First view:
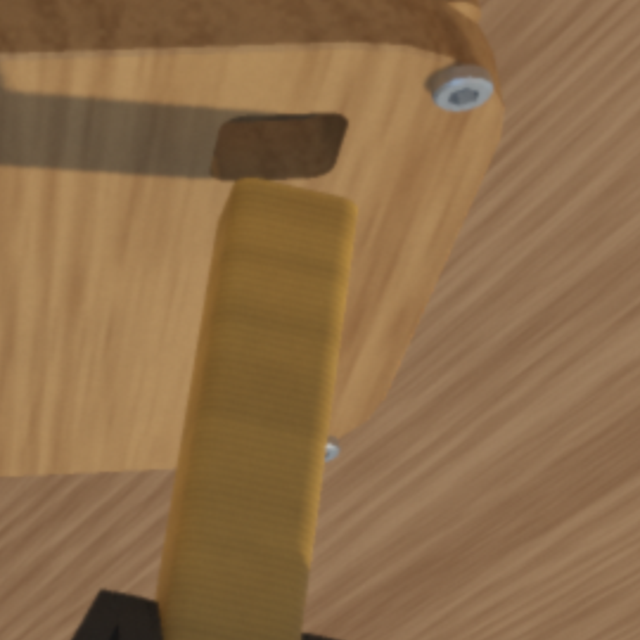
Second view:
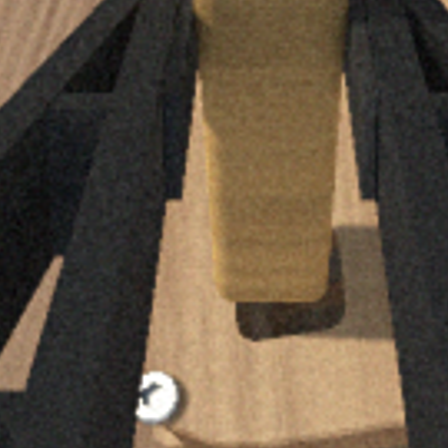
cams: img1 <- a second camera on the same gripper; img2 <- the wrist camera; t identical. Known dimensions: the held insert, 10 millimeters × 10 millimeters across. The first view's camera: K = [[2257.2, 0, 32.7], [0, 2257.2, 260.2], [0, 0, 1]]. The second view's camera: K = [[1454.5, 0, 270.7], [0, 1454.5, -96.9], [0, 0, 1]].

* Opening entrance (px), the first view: [278, 147]
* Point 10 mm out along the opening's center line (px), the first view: [293, 257]
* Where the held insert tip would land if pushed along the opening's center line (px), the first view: [277, 152]
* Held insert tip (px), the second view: [271, 249]
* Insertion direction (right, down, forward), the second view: [0.25, 0.58, 0.78]
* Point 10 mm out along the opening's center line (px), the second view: [260, 238]
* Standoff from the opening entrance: 6 mm
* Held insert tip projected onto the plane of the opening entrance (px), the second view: [287, 274]

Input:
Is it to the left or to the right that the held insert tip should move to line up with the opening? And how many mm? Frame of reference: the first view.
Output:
0 mm
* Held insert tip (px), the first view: [286, 217]

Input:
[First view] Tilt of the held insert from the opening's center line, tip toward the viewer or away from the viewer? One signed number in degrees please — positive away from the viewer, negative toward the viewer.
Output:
2.7

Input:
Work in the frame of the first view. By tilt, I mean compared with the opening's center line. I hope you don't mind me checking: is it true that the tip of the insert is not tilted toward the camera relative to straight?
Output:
Yes

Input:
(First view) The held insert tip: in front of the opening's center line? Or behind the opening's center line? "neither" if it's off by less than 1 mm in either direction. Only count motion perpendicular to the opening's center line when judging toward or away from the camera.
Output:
neither

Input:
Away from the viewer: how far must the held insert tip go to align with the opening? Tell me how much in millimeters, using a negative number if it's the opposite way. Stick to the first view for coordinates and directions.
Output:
-1
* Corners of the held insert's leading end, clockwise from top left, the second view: [216, 198], [325, 198], [328, 302], [214, 302]
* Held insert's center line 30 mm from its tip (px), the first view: [233, 568]
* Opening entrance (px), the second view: [288, 281]
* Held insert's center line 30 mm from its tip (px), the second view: [271, 75]
